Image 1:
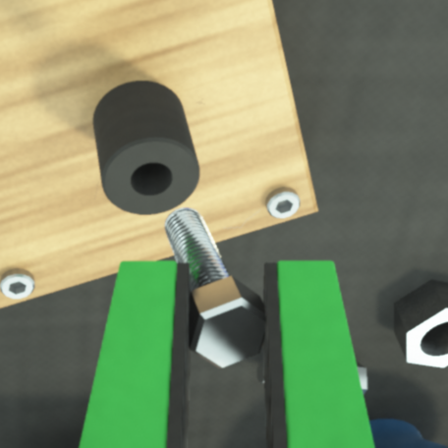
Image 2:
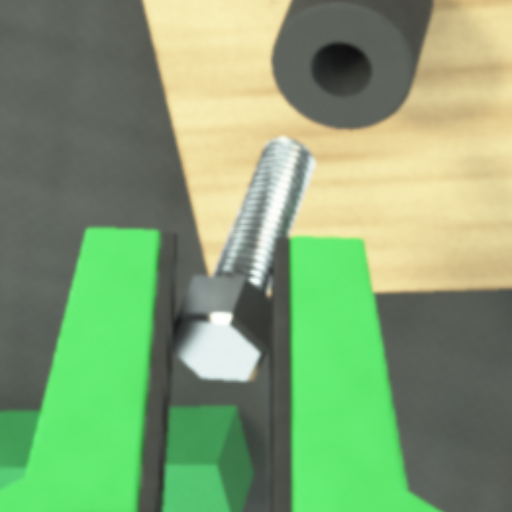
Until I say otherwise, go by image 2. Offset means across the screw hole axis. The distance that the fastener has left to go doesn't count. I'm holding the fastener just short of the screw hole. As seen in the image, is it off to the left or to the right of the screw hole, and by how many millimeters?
To the left, 1.9 mm

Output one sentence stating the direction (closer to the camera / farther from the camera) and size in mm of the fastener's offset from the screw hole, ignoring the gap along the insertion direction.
The fastener is 2.7 mm farther from the camera.

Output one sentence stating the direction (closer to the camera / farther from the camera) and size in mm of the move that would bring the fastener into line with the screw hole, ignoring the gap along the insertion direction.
Move it 2.7 mm closer to the camera.

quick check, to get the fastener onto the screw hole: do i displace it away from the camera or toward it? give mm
toward the camera, 2.7 mm

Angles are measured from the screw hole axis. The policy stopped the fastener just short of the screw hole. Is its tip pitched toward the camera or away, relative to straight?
Its tip is pitched toward the camera.

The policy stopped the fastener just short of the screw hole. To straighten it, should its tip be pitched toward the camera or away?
Its tip should be pitched away from the camera.

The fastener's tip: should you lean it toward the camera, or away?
away
